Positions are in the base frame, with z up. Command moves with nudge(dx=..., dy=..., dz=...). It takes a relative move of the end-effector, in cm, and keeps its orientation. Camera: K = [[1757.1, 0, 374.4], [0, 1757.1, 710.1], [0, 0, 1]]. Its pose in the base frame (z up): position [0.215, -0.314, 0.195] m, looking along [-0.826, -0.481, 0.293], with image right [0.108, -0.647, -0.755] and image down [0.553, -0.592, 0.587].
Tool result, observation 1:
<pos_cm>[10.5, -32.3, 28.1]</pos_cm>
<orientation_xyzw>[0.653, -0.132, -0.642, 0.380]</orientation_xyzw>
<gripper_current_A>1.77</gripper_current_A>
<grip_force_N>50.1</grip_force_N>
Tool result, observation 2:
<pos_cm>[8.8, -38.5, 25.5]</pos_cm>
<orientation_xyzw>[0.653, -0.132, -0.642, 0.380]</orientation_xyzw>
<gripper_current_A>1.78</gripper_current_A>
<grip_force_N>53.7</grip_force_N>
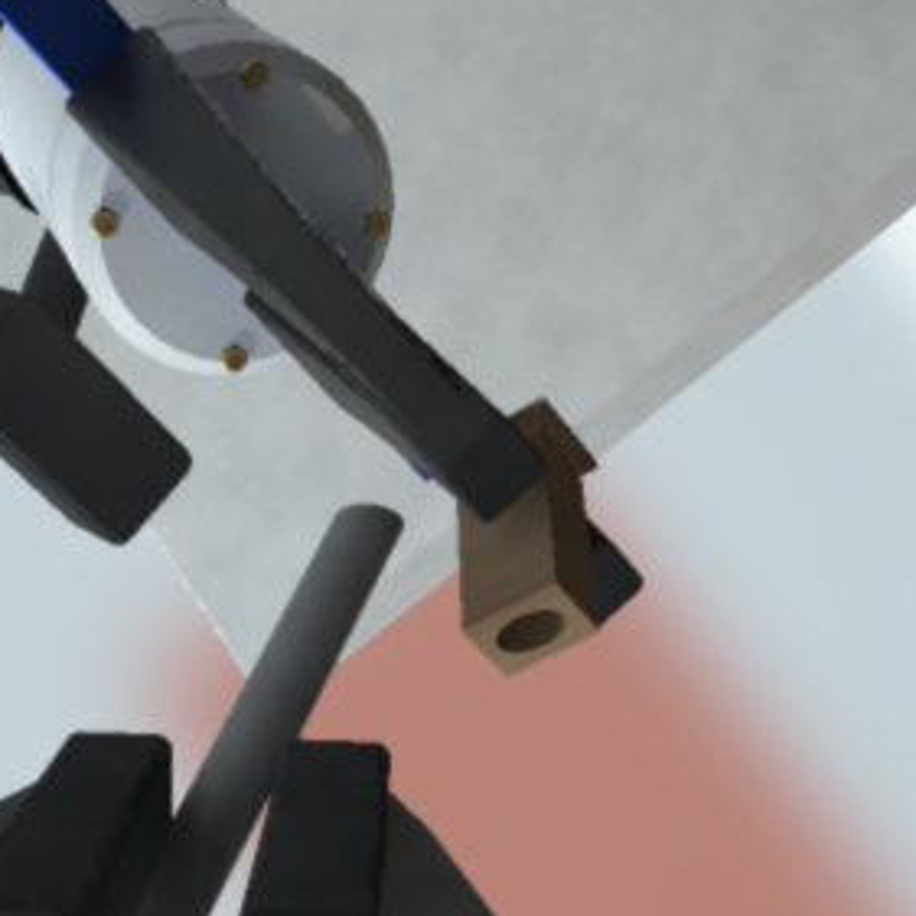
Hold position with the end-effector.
nudge(dx=0.0, dy=0.0, dz=0.0)
